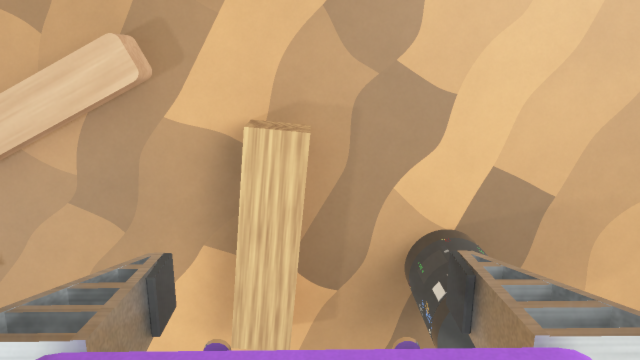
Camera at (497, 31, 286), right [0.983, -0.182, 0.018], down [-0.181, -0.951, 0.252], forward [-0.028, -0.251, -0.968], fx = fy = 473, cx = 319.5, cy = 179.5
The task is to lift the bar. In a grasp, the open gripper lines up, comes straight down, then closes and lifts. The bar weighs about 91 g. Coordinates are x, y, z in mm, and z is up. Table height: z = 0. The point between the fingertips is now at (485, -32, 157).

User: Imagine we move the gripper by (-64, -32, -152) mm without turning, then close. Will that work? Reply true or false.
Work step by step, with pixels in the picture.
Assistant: Open fingertips: (155, 232) and (285, 232)
Their height above the table: 5 mm
Way in: a finger hits the bar at (285, 234).
Answer: false

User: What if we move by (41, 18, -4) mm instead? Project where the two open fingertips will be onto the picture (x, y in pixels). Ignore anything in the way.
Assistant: (299, 192) and (574, 191)

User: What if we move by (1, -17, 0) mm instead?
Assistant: (193, 328) and (457, 325)

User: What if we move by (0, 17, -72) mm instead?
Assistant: (210, 168) and (397, 168)

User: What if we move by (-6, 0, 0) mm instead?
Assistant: (156, 283) and (428, 281)

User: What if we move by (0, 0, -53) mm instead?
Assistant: (211, 219) and (410, 218)

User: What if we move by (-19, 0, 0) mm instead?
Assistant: (112, 291) and (384, 288)

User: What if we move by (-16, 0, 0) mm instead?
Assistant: (123, 289) and (395, 287)

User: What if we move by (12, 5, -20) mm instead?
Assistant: (224, 232) and (465, 231)
